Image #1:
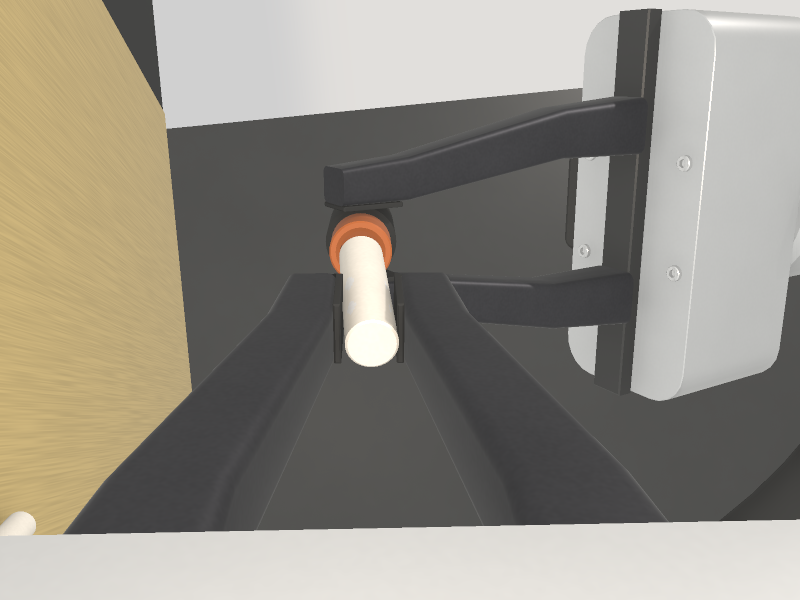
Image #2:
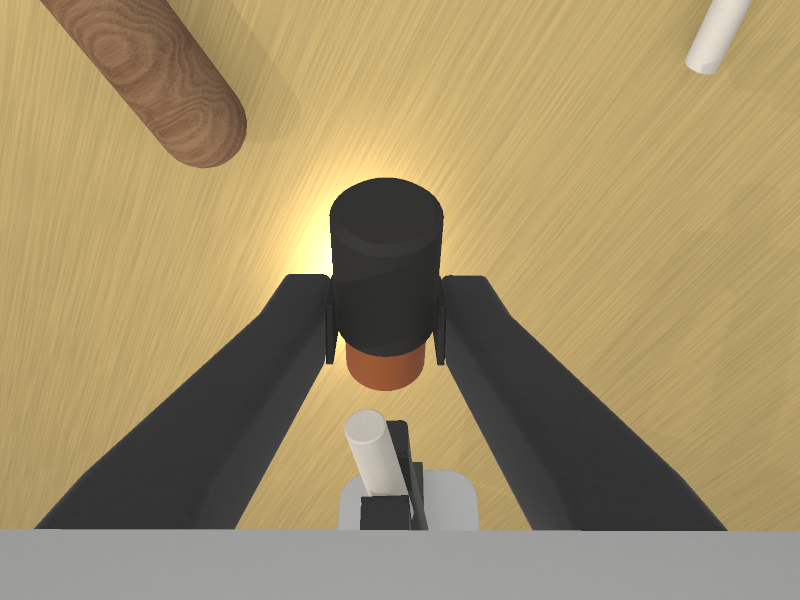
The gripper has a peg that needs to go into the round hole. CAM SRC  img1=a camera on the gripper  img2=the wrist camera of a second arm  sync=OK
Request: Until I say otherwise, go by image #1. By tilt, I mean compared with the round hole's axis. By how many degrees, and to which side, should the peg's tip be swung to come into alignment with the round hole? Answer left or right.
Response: 3 degrees, right

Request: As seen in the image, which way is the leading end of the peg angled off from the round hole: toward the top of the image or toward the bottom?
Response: top

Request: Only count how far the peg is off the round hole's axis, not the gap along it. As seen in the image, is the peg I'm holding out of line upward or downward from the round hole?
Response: upward
